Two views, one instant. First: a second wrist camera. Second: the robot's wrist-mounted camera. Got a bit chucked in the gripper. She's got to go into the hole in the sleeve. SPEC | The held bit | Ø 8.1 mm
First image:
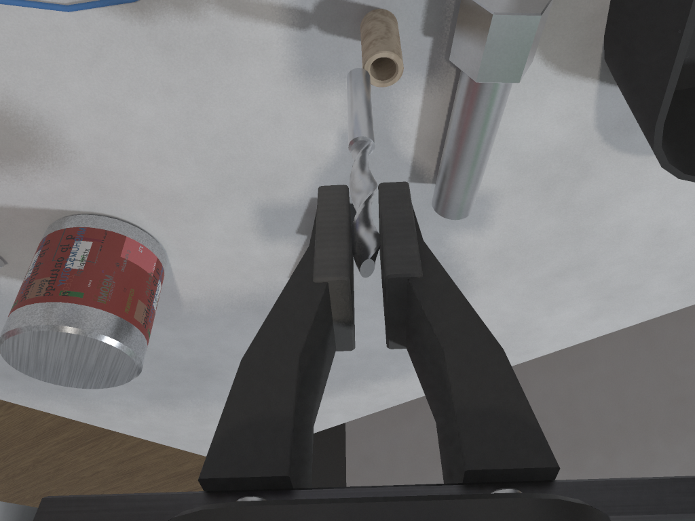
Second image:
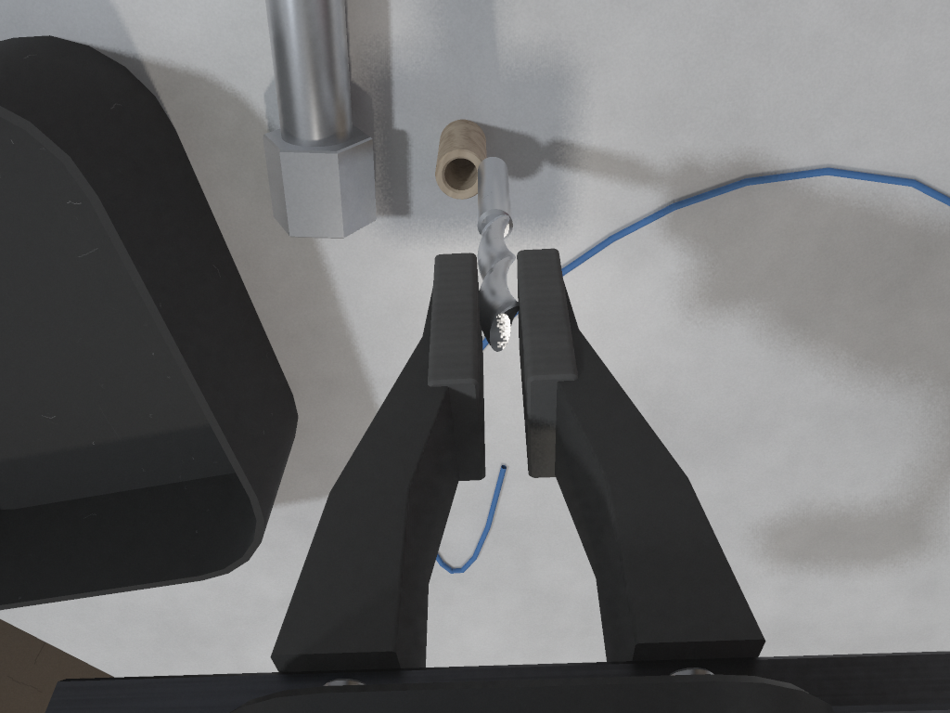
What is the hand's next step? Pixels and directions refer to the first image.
Move the bit 8.6 mm right and 0.9 mm closer to the camera. Then slide it straight in.
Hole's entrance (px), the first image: [383, 70]
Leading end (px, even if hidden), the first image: [358, 77]
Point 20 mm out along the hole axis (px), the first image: [386, 106]
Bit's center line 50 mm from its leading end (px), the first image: [363, 179]
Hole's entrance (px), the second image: [461, 175]
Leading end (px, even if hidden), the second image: [492, 170]
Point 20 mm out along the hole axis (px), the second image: [459, 204]
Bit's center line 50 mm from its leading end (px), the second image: [496, 253]
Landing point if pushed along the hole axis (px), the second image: [492, 169]
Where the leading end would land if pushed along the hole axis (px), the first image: [358, 75]
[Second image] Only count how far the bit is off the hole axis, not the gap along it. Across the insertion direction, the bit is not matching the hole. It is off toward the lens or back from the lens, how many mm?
Toward the lens, 1.8 mm.
